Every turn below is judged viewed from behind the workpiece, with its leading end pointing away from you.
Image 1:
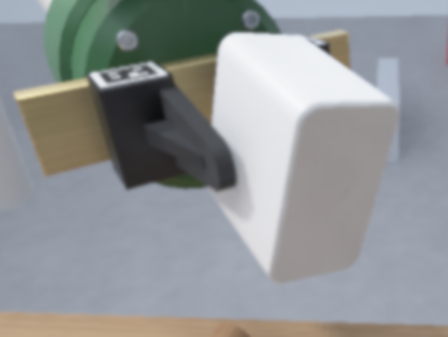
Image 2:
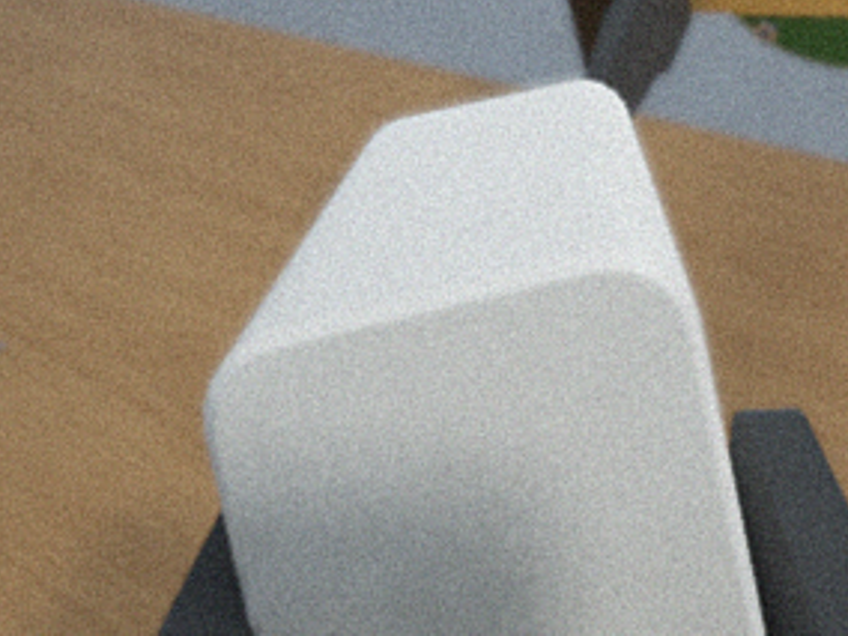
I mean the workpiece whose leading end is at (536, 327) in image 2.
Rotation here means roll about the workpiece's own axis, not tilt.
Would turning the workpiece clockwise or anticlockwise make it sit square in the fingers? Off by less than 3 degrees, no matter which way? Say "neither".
clockwise

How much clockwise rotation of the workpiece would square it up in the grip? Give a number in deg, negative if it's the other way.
12

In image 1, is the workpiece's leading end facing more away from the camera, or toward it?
toward
